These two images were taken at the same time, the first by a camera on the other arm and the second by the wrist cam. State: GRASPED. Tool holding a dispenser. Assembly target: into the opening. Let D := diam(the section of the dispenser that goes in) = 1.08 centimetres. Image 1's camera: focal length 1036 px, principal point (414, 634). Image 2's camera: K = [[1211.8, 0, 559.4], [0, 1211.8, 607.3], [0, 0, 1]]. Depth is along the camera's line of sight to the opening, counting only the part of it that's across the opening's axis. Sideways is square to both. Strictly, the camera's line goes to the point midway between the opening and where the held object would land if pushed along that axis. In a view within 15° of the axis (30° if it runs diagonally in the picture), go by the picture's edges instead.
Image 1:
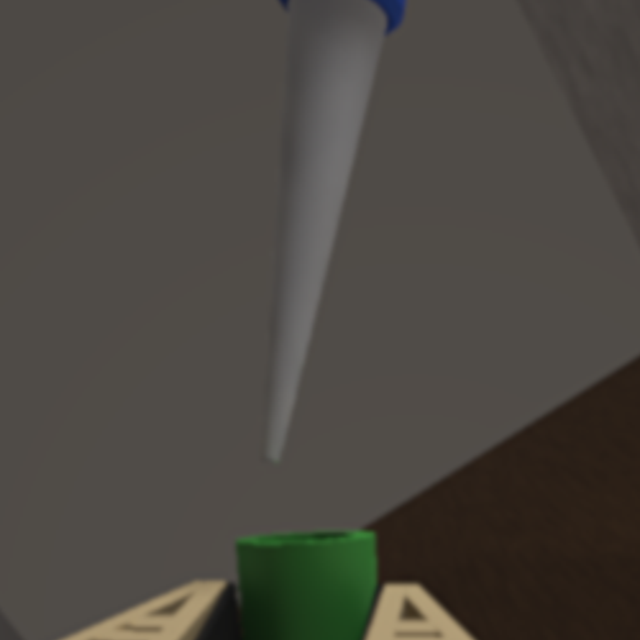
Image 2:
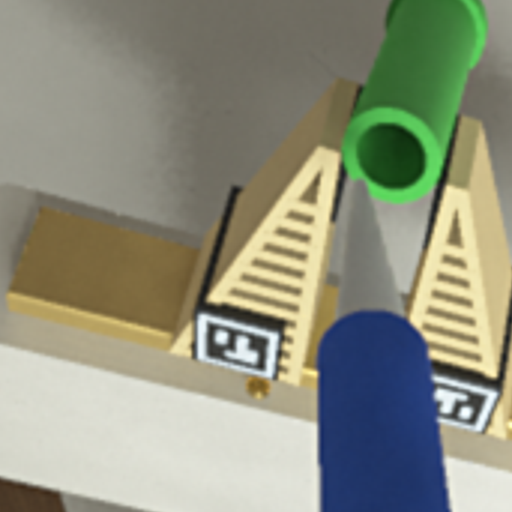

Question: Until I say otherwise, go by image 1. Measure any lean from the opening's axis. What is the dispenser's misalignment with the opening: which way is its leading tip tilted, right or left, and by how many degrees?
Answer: Left, 12 degrees
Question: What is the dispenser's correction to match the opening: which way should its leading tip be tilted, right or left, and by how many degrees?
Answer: Right, 12 degrees
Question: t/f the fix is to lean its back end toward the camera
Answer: true
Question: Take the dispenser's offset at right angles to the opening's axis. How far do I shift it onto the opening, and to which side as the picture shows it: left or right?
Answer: 3 mm to the right
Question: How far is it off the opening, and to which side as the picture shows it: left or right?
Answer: 3 mm to the left
